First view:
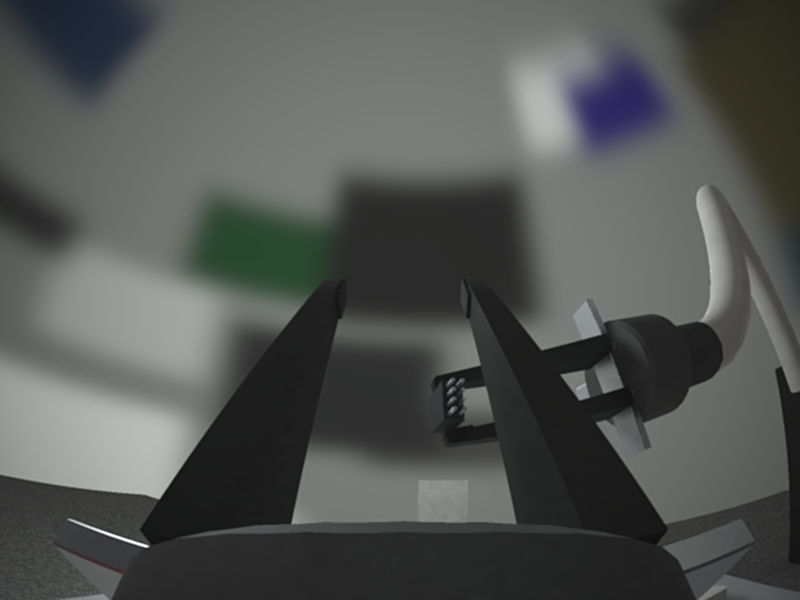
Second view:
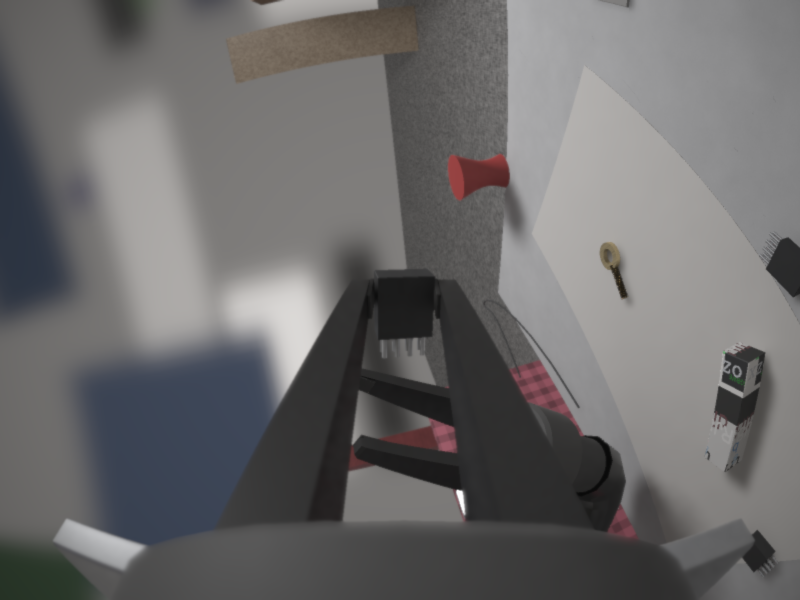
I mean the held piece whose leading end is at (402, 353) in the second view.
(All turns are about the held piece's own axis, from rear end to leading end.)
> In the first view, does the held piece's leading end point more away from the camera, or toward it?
Toward
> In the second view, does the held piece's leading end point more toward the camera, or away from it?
Away
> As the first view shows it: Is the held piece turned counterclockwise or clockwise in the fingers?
Clockwise
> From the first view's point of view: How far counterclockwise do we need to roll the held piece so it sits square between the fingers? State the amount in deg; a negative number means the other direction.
11
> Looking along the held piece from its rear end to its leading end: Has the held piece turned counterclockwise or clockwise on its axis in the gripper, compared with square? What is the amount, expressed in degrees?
Counterclockwise, 11 deg
